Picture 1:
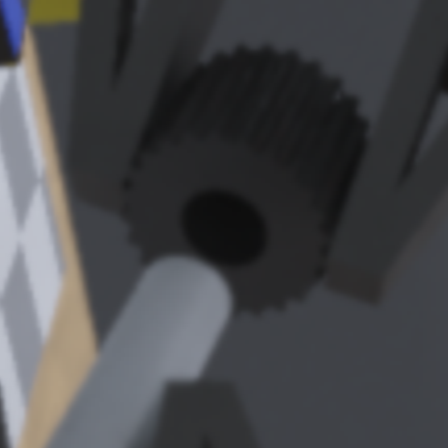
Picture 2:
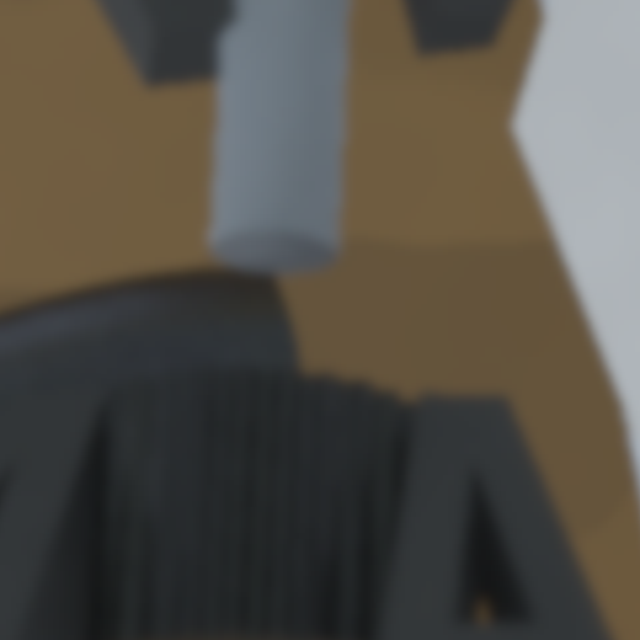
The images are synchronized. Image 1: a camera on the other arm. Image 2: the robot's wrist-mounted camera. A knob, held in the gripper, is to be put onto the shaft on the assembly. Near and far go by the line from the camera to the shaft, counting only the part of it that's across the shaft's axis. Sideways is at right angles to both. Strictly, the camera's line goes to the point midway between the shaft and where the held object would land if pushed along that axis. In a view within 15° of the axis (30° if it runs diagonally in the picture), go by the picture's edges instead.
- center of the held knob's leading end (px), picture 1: [224, 228]
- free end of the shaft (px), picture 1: [186, 295]
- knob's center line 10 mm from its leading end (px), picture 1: [263, 156]
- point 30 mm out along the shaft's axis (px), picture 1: [304, 82]
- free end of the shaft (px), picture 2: [274, 252]
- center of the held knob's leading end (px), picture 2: [266, 412]
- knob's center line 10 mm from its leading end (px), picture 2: [257, 607]
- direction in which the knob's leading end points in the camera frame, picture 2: [0.00, -0.97, 0.23]
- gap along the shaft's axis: 8.5 mm
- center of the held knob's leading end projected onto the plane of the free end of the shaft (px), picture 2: [273, 252]
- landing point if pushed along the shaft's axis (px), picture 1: [187, 295]

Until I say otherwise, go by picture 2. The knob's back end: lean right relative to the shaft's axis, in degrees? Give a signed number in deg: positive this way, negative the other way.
0

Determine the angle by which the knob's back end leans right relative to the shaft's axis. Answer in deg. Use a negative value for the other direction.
0

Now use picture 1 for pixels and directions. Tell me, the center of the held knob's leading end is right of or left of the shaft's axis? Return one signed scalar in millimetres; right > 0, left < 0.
0.0
